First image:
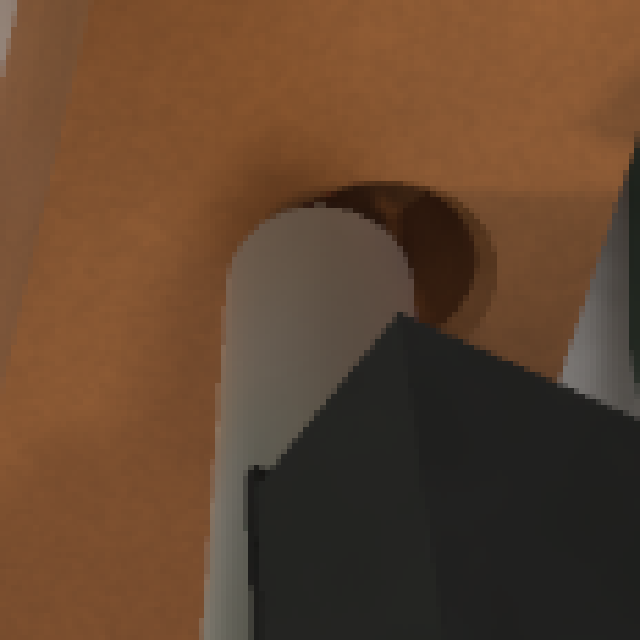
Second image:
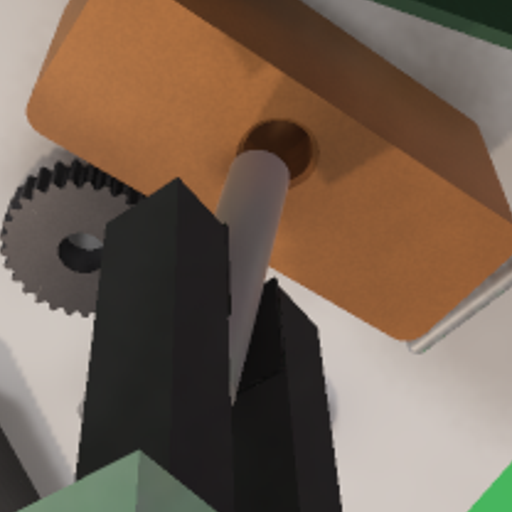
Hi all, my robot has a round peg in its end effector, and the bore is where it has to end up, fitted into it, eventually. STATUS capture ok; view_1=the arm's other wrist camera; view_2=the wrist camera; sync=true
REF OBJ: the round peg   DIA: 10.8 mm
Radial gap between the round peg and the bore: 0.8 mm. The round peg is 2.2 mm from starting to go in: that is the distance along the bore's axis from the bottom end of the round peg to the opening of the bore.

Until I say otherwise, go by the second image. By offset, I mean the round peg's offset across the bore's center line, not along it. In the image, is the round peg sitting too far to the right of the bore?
No

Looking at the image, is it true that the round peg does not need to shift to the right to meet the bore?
No

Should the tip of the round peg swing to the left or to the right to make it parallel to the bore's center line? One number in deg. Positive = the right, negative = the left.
-10

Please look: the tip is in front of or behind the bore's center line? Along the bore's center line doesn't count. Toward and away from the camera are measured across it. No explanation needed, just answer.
Behind

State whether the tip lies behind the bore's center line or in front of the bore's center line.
Behind

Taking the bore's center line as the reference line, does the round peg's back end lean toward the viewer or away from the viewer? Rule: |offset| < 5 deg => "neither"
neither

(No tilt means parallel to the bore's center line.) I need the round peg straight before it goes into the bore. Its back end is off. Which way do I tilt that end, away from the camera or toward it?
Toward the camera.

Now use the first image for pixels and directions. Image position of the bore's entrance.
[376, 280]

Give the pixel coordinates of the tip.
[319, 284]

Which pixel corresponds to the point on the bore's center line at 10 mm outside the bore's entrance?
[400, 410]

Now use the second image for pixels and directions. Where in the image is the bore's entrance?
[277, 155]

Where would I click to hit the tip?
[259, 174]

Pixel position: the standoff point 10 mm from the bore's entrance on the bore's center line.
[279, 184]

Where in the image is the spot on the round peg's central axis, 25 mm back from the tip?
[234, 261]

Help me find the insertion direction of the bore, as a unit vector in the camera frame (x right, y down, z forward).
[0.05, -0.64, 0.77]

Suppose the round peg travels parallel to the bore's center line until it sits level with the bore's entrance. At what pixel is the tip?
[259, 168]

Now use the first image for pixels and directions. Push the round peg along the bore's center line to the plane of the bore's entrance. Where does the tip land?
[315, 258]
